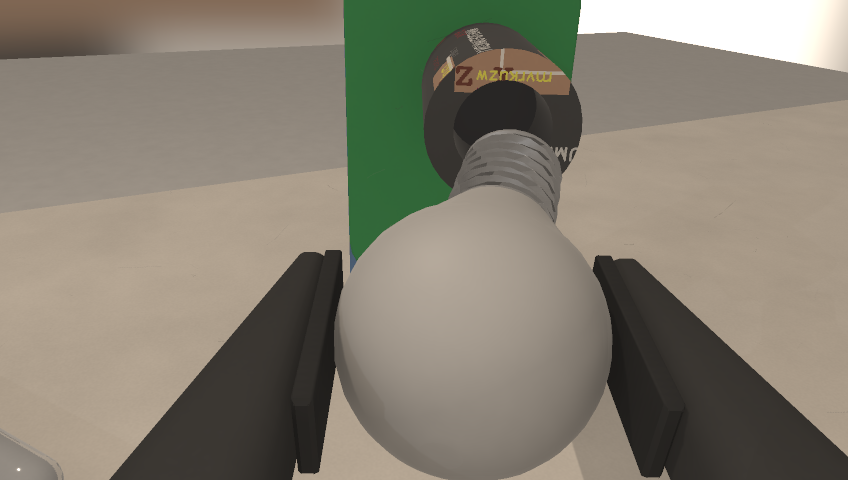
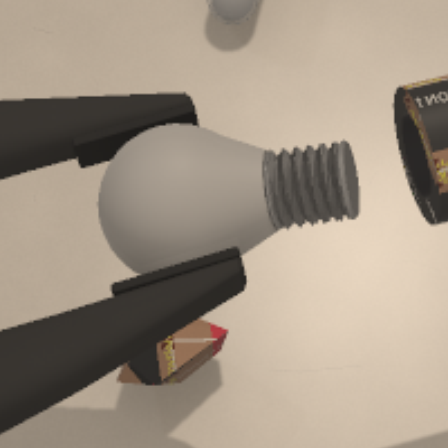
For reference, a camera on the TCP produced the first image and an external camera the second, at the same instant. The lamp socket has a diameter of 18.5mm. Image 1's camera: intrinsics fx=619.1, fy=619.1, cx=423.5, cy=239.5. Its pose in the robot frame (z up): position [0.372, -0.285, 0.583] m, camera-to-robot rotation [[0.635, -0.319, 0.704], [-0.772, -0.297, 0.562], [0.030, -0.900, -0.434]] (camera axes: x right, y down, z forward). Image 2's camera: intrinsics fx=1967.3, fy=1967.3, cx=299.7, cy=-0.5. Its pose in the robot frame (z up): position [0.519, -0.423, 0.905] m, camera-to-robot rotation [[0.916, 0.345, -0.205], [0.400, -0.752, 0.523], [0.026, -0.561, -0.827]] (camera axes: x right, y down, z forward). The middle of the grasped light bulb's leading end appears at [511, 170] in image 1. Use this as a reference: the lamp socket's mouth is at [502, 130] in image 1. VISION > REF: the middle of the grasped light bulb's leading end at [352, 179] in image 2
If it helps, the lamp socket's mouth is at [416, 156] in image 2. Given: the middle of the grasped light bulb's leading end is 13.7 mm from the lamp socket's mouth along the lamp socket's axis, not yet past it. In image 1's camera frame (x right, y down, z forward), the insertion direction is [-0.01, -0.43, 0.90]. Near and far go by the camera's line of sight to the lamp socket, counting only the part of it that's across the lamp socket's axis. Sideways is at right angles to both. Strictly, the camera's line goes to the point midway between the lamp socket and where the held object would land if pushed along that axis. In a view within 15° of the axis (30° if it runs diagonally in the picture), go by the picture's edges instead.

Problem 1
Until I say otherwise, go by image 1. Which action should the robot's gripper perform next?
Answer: Tilt the grasped light bulb's rear end 20° right and 7° towards the camera, pivoting on its leading end. Shift the grasped light bulb 1.4 mm right and 2.7 mm towards the camera. Then guide it straight in.
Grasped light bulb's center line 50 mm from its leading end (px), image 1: [448, 423]
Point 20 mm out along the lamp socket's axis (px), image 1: [519, 165]
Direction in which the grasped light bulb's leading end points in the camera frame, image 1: [0.24, -0.63, 0.74]
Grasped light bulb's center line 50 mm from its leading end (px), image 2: [120, 212]
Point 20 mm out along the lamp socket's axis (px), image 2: [323, 179]
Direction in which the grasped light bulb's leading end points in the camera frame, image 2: [0.97, -0.15, -0.17]
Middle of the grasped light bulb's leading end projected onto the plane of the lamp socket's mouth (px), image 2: [415, 163]
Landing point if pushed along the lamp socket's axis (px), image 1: [501, 146]
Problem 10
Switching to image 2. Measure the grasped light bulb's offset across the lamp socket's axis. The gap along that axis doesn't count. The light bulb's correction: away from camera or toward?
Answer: Toward the camera.
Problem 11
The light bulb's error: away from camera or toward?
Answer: Away from the camera.
